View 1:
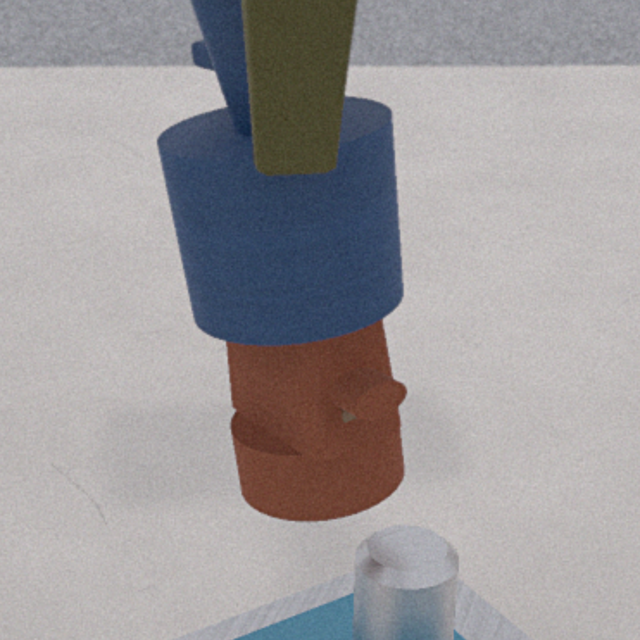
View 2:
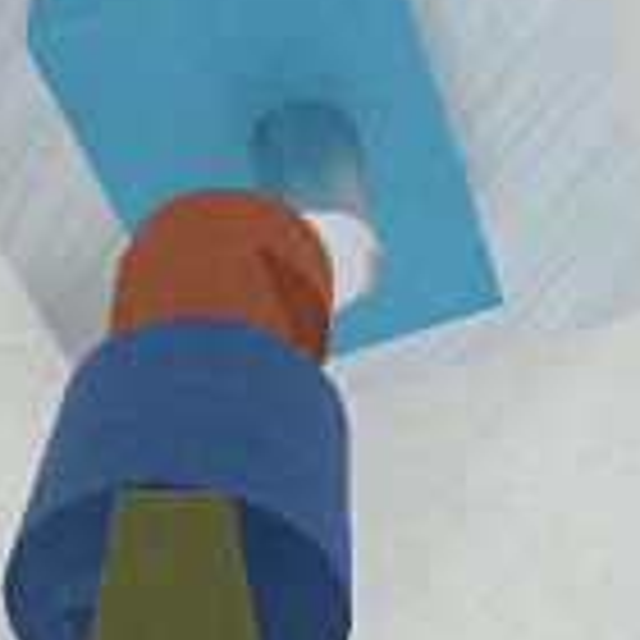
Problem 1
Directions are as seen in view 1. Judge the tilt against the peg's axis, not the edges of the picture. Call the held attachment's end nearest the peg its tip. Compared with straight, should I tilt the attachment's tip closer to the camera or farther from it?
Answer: Farther from the camera.

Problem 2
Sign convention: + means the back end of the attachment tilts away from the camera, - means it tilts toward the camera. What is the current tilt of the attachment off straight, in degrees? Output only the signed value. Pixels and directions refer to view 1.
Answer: +2

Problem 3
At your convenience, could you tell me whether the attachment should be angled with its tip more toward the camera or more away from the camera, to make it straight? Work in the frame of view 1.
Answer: Away

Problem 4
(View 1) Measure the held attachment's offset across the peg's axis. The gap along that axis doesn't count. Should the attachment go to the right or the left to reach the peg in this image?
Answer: The right

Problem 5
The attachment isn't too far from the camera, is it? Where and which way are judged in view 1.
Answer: Yes, it is.

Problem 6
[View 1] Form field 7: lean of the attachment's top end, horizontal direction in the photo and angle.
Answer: Left, 8°

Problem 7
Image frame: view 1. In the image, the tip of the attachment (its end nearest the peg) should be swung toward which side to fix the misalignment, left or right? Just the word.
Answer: left

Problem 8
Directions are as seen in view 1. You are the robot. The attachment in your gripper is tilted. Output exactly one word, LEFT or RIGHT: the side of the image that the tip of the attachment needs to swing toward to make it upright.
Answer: LEFT
